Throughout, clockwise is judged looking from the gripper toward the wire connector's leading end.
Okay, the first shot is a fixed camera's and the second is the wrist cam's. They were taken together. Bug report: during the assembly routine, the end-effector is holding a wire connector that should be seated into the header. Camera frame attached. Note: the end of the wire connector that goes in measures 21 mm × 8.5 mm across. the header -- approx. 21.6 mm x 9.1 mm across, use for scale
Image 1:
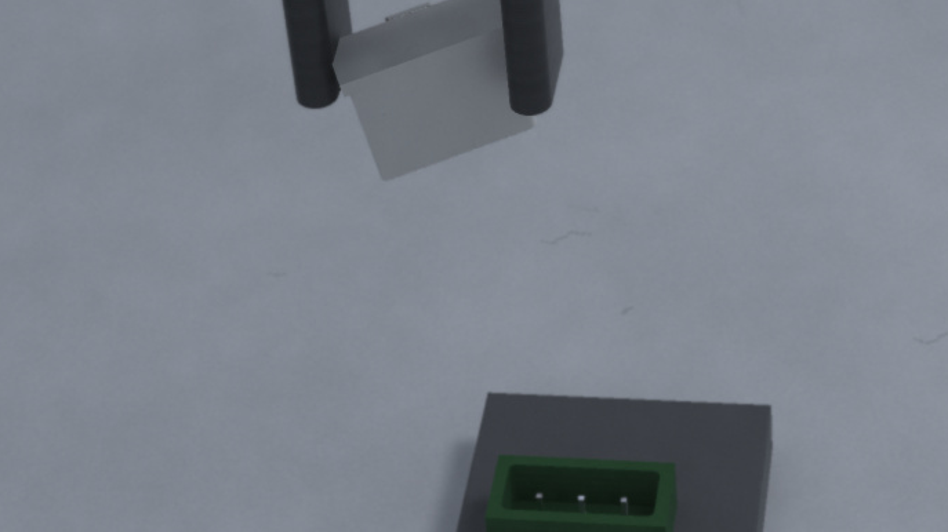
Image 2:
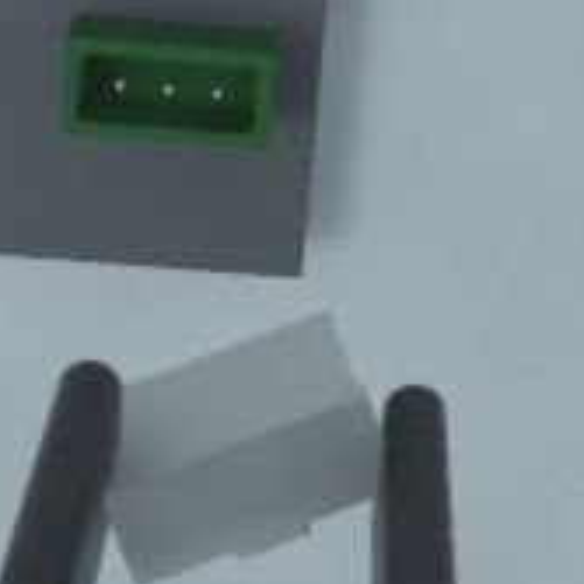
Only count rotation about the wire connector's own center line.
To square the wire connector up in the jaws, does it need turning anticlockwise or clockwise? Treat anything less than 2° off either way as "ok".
Clockwise
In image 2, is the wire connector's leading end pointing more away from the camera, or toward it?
Away
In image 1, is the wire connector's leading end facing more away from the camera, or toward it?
Away
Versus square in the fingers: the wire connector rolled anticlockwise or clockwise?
Anticlockwise
